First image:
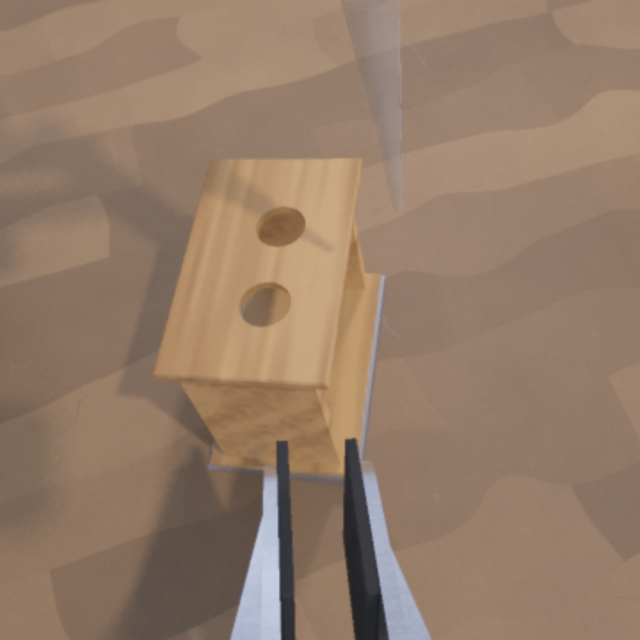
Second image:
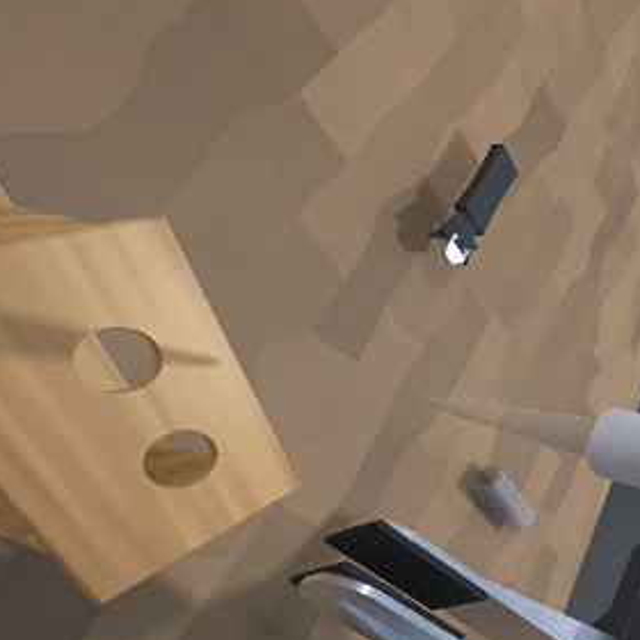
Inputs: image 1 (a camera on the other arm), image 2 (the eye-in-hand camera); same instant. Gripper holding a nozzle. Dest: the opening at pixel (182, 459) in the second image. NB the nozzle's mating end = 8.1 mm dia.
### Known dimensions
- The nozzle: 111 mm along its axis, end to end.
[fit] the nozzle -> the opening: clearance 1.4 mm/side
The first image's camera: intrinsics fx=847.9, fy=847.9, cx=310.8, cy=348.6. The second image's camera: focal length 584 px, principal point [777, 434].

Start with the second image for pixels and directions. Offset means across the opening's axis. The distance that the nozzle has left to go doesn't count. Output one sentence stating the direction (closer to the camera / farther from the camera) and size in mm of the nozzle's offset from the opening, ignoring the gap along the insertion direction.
The nozzle is 16.8 mm farther from the camera.

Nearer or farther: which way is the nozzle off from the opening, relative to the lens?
Farther

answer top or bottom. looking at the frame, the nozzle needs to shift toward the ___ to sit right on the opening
bottom

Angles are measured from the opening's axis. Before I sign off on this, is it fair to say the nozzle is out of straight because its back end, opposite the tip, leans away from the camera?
No

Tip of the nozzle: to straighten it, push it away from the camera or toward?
Toward

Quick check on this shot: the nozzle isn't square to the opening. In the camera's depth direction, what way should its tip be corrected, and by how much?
Toward the camera, 2.4°
